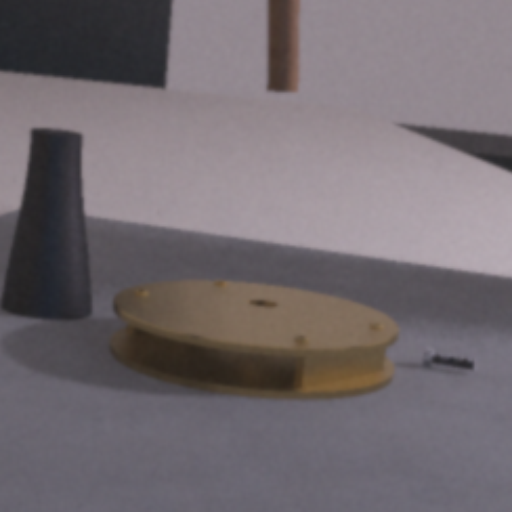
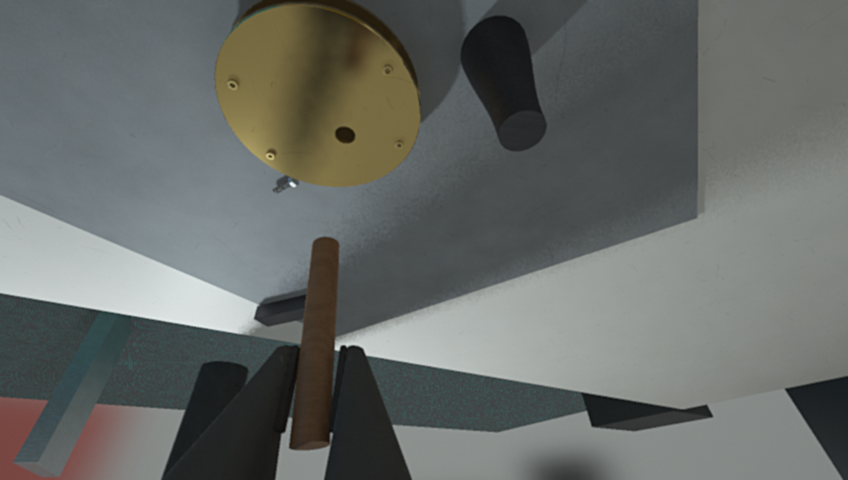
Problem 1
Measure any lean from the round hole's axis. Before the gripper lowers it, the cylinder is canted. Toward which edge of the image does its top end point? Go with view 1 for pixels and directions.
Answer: Left

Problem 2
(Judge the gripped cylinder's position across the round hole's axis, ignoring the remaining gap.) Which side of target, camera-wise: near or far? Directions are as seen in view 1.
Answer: Near.

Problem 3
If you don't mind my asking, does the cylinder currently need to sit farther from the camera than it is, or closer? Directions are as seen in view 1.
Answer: farther

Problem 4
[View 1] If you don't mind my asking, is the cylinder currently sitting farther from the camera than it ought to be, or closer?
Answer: closer
